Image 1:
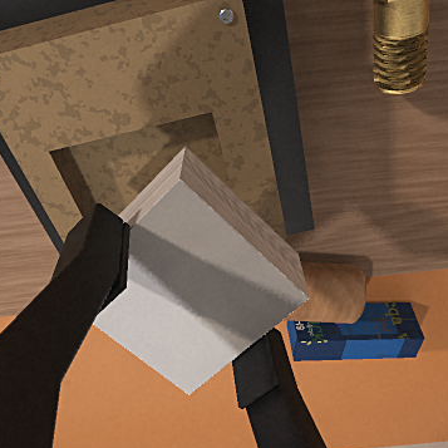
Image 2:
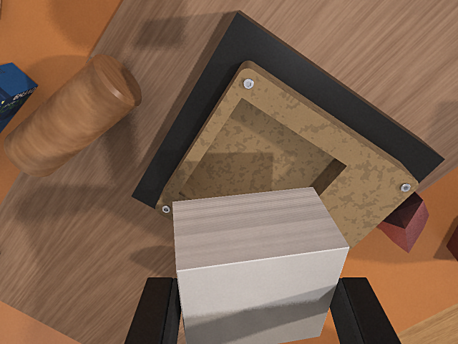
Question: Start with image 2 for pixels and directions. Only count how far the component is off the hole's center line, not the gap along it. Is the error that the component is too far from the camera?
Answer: Yes
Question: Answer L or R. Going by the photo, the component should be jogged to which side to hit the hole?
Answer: R
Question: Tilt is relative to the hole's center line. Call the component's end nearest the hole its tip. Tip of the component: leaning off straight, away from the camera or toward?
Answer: Toward
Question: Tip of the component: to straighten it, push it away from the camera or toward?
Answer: Away
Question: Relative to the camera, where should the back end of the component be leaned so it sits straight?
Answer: Toward the camera
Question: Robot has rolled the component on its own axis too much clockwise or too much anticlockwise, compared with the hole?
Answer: anticlockwise
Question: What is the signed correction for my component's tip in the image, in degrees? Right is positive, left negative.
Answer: 14°
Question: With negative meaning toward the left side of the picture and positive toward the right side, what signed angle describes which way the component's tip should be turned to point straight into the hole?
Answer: +14°
